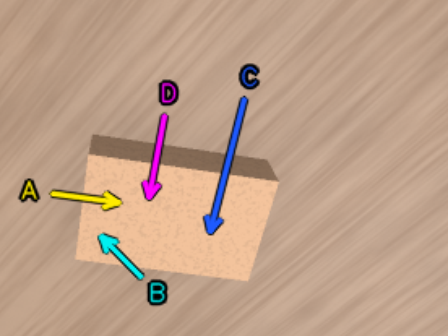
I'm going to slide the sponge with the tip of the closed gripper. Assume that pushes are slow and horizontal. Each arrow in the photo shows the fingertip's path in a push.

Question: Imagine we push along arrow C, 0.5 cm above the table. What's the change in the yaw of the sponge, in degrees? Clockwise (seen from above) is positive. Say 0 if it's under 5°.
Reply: 40
